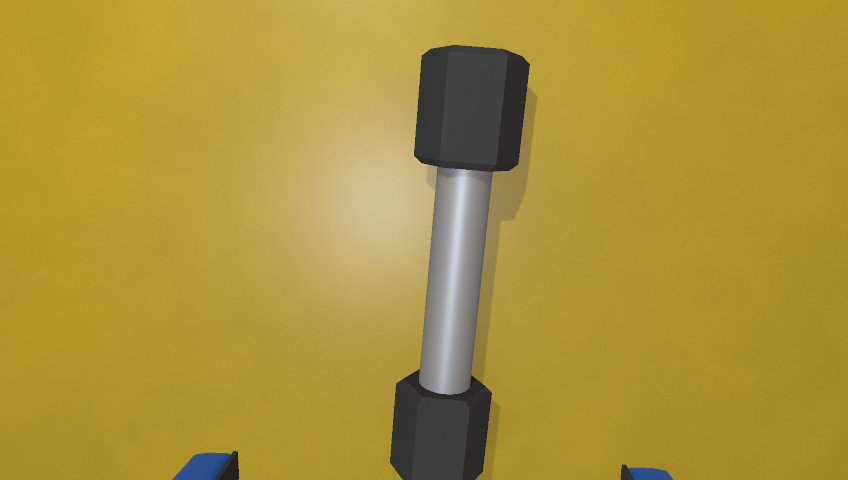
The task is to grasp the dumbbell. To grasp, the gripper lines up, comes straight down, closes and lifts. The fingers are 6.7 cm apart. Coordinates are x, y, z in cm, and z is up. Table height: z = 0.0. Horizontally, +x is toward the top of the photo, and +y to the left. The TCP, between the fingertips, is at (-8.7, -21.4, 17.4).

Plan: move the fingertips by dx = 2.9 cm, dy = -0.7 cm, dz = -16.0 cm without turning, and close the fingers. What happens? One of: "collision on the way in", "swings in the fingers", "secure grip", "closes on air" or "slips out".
swings in the fingers
